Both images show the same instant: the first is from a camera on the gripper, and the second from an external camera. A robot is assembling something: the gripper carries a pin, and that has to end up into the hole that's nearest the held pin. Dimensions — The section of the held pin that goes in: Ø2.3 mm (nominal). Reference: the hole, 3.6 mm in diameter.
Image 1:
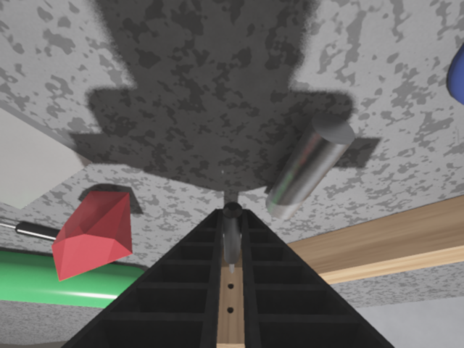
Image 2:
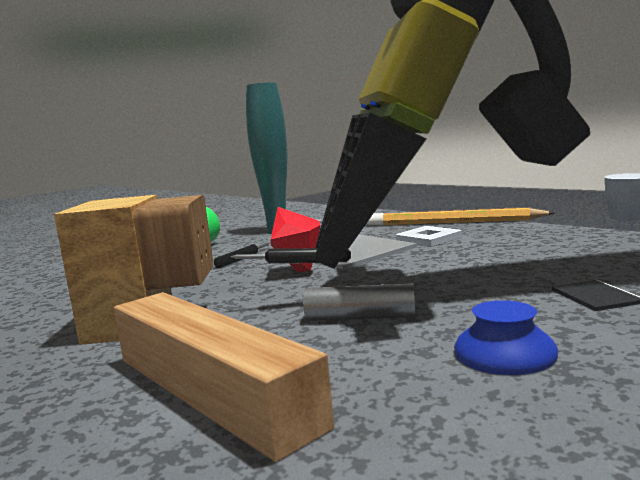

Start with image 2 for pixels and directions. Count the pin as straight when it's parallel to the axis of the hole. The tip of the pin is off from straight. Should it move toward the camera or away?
away

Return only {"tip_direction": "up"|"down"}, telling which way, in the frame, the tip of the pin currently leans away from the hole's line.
{"tip_direction": "up"}

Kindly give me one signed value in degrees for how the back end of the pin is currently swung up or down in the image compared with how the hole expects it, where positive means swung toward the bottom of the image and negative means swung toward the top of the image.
+4°

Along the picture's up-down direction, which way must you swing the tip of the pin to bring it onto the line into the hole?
Downward

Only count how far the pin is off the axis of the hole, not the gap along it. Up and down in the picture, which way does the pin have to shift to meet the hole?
Up

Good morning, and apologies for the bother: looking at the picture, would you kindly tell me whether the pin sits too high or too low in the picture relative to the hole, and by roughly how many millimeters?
Too low, by 3 mm
